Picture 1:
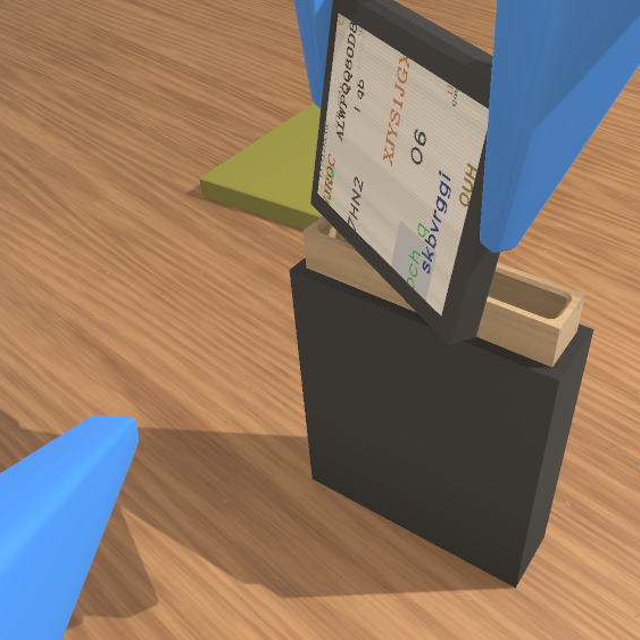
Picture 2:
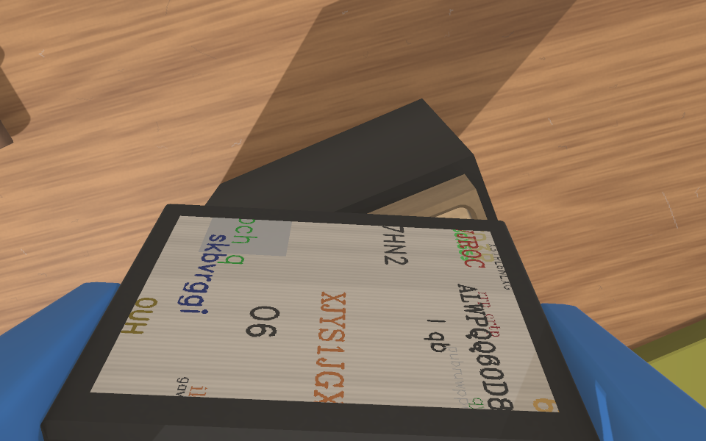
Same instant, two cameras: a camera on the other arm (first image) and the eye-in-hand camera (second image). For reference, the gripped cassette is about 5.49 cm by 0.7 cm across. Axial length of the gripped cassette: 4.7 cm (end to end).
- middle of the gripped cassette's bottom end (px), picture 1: [384, 267]
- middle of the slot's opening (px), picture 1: [437, 260]
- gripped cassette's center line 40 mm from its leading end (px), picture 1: [420, 68]
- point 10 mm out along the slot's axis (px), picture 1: [439, 219]
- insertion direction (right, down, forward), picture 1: [-0.02, 0.75, 0.66]
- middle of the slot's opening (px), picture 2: [322, 288]
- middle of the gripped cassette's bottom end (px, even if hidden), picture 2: [335, 227]
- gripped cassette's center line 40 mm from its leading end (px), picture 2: [326, 411]
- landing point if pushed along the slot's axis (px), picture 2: [336, 224]
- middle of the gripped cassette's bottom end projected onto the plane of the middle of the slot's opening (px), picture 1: [384, 273]
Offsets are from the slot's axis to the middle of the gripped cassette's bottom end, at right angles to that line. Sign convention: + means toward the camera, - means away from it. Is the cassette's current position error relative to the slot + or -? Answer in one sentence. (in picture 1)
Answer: The error is +.
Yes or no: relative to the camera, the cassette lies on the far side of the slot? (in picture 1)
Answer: No
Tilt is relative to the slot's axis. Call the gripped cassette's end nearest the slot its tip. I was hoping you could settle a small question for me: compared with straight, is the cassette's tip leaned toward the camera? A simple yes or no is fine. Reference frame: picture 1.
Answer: Yes
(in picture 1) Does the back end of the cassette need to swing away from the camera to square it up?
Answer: No
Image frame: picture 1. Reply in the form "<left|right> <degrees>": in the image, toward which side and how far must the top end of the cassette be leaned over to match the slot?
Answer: left 9.0
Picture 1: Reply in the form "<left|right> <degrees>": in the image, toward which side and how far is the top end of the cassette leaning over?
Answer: right 9.0
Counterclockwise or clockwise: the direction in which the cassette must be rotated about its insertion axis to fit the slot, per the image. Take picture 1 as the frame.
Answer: counterclockwise
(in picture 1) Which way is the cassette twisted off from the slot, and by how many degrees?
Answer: Clockwise, 26.2°
